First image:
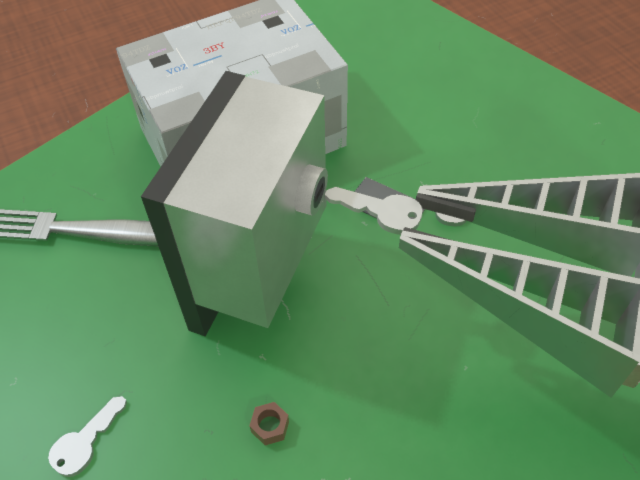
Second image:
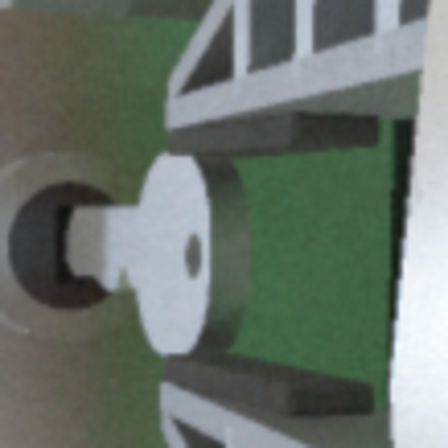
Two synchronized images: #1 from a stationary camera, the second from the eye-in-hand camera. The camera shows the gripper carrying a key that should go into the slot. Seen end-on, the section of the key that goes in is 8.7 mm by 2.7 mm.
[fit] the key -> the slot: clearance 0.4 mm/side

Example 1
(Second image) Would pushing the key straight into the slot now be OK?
Yes. It's lined up and straight, so push it straight in.
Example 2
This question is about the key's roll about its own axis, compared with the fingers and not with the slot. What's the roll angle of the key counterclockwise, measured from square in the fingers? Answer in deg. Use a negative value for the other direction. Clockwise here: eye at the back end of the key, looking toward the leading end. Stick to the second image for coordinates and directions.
0
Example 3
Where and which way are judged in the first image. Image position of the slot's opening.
[319, 192]
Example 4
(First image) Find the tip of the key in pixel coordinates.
[325, 194]
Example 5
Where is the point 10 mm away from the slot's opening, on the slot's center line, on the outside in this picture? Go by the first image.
[340, 198]
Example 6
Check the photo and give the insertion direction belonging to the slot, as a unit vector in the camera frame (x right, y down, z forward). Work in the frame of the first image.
[-0.93, -0.28, 0.25]
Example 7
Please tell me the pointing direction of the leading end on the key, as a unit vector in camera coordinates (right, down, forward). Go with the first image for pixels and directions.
[-0.93, -0.28, 0.25]
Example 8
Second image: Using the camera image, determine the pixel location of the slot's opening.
[70, 246]
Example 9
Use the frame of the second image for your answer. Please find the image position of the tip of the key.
[78, 246]
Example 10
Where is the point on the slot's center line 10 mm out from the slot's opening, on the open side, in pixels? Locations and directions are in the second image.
[97, 248]
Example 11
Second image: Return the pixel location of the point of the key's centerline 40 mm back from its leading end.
[215, 256]
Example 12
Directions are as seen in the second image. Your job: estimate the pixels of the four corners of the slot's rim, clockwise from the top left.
[56, 204], [85, 204], [83, 287], [54, 287]
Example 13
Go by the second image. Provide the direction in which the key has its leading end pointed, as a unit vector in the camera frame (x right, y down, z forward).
[-0.31, -0.03, 0.95]
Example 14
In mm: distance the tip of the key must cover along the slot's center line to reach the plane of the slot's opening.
3 mm
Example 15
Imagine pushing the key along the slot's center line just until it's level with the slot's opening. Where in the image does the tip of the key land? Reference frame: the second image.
[70, 246]
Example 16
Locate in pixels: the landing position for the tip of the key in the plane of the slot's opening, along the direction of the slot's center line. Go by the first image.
[319, 192]
